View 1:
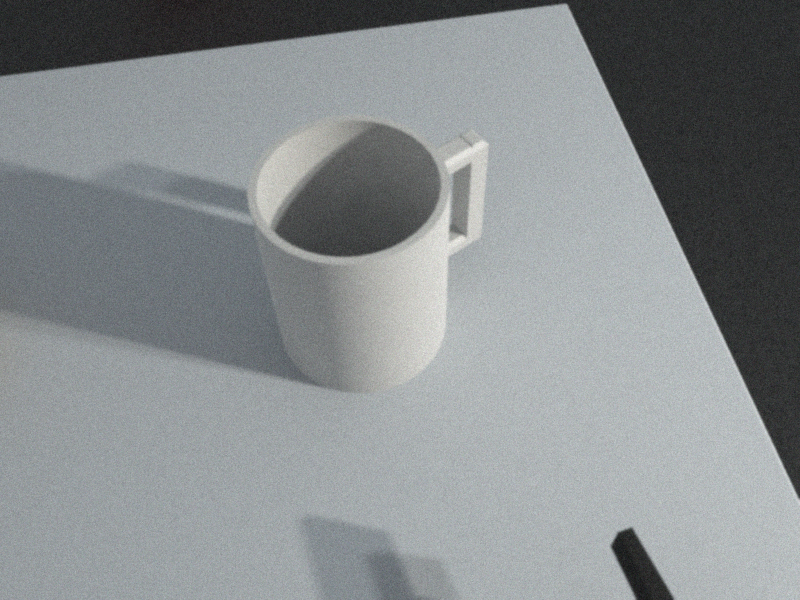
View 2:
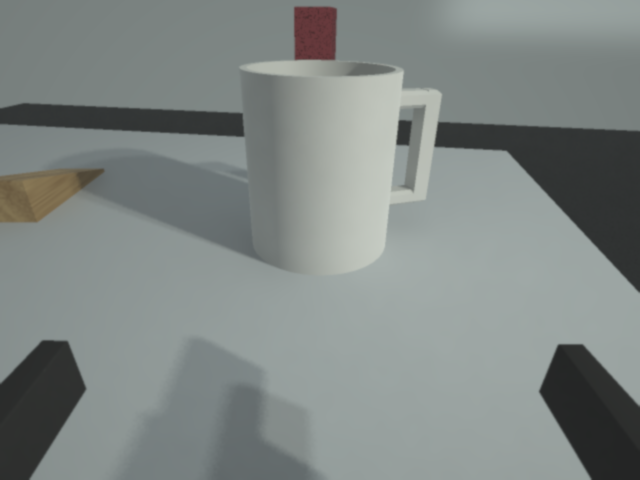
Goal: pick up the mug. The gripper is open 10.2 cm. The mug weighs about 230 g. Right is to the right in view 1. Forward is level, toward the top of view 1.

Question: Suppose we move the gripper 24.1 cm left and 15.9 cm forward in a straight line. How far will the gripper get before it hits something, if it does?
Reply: All the way
